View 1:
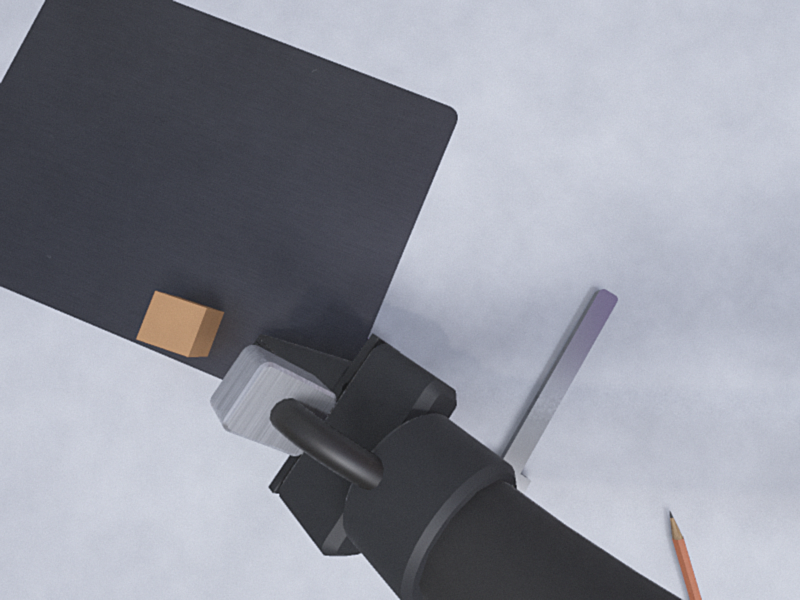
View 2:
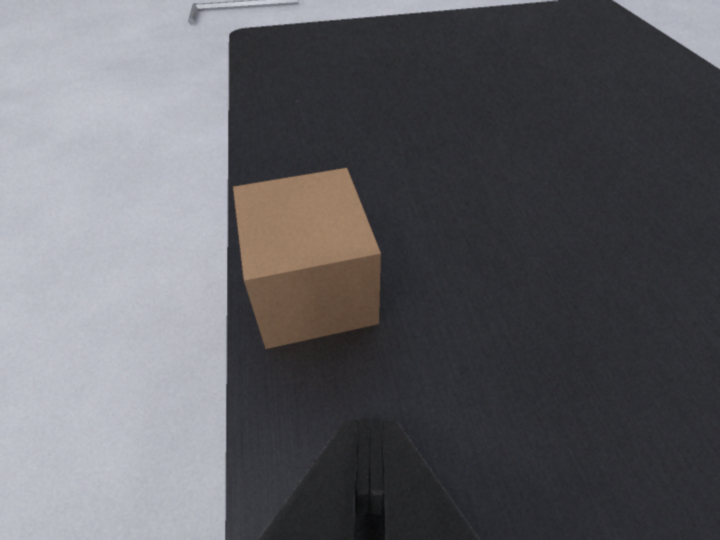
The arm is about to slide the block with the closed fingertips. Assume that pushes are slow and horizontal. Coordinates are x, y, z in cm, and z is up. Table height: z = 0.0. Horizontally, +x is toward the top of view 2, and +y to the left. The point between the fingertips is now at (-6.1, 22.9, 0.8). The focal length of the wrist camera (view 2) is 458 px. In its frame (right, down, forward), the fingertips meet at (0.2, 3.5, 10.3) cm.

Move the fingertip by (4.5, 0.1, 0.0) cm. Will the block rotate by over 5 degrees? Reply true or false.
true
